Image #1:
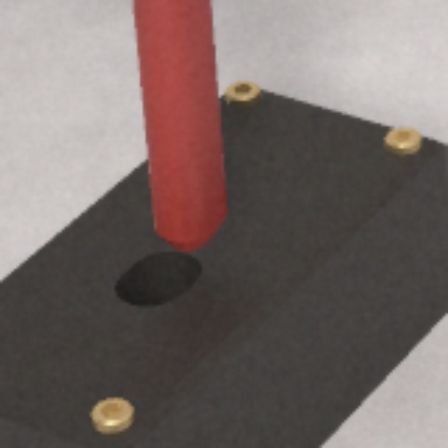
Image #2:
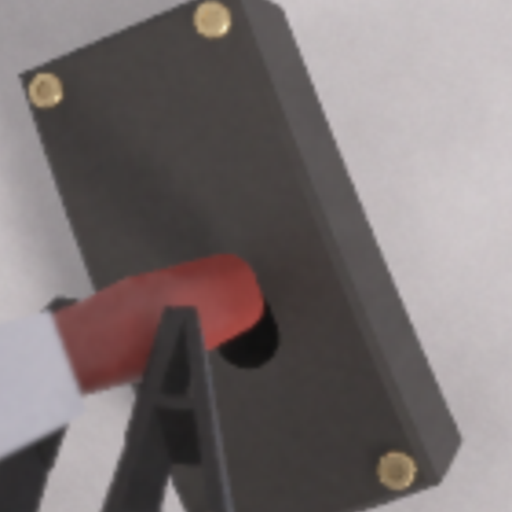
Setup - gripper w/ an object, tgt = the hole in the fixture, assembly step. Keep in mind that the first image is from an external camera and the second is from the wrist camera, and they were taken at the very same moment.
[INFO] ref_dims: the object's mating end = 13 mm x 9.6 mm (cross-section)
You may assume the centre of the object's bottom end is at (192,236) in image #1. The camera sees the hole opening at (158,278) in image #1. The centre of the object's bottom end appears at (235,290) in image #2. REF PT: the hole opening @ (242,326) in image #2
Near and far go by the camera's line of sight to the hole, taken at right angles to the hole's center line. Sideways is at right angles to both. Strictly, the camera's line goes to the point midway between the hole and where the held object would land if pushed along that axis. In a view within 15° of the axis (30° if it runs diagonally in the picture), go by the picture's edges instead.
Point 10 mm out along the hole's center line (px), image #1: (152,229)
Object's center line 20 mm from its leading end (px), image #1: (184,140)
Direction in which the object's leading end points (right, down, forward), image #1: [-0.08, 0.82, 0.56]
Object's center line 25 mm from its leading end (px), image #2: (198,305)
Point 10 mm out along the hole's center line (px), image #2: (225,333)
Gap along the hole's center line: 5.5 mm
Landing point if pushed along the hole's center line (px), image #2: (244,287)
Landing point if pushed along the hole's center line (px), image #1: (196,263)

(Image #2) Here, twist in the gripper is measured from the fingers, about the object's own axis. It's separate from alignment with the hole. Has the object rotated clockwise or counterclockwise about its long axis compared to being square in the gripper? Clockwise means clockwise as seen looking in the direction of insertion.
Counterclockwise

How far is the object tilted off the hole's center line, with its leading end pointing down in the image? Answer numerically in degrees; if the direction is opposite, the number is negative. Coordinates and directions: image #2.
-1.2

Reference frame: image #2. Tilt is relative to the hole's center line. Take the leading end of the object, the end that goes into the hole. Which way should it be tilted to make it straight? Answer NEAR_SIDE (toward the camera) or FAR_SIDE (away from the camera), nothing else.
NEAR_SIDE

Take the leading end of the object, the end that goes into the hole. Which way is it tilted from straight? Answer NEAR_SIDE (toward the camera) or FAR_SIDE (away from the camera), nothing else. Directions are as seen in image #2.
FAR_SIDE

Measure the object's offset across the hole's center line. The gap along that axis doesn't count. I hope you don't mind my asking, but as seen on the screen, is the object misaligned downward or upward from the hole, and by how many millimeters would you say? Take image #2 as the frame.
Upward, 6.1 mm

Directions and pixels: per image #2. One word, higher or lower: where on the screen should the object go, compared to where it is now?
lower

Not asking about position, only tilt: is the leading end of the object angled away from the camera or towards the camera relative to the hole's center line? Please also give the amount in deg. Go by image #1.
2.9° away

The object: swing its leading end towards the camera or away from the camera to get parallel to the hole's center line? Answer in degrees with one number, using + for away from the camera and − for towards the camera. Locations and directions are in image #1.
-2.9

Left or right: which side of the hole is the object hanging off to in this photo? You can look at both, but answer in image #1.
right

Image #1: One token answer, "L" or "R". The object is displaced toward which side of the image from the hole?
R
